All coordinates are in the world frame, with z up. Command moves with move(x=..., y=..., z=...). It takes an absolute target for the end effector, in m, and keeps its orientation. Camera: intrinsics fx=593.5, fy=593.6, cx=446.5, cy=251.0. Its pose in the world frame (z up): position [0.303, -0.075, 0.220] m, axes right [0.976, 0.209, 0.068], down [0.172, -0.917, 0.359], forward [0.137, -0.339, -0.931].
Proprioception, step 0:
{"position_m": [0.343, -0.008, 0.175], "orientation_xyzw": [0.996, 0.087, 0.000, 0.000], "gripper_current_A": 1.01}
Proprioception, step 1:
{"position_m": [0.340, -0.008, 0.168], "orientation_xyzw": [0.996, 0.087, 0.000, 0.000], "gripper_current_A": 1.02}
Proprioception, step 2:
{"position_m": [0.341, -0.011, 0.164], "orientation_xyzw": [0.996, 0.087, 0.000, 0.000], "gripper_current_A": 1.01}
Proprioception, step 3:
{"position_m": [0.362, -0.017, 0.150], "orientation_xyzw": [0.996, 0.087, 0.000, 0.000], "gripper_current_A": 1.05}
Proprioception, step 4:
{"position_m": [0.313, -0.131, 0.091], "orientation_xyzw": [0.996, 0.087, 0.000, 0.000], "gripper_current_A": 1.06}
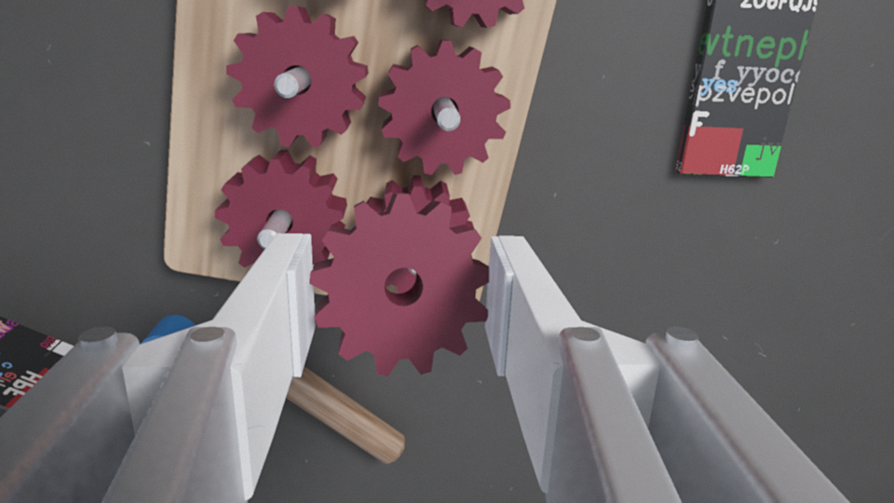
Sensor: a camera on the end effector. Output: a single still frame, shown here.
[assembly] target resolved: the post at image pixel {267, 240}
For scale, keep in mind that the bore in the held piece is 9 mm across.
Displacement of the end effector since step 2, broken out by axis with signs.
[-0.028, -0.120, -0.073]
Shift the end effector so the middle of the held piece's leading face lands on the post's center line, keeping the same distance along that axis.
move(x=0.274, y=-0.141, z=0.091)
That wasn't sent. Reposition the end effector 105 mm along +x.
move(x=0.418, y=-0.131, z=0.091)
